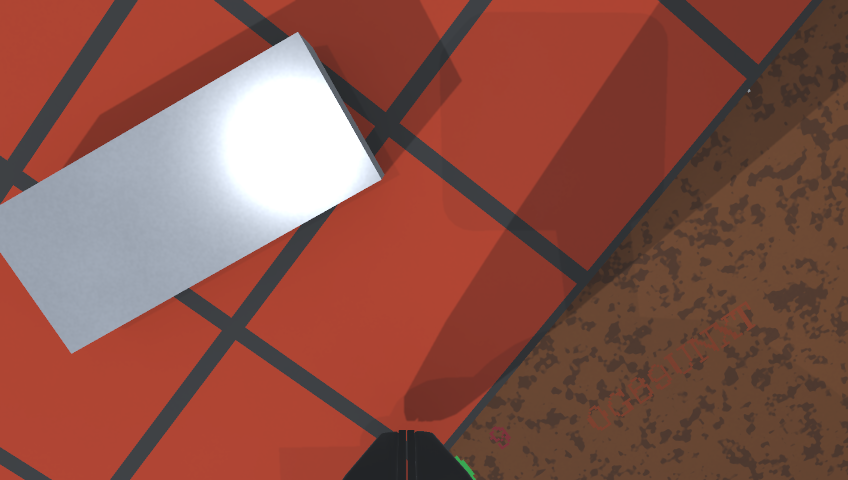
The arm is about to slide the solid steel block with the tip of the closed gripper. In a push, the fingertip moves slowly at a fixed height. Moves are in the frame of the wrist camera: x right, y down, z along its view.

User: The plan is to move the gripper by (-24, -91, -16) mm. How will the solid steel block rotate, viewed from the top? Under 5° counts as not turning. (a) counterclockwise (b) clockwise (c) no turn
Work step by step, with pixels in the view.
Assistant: The push goes from (406, 440) to (290, 27).
In the view, it goes mostly up.
The center of mass is at (196, 195). Projected to the push's height, it's at (203, 193).
The push's line passes right of the center of mass.
Pushing up, right of the center of mass, turns it counterclockwise.
Answer: a
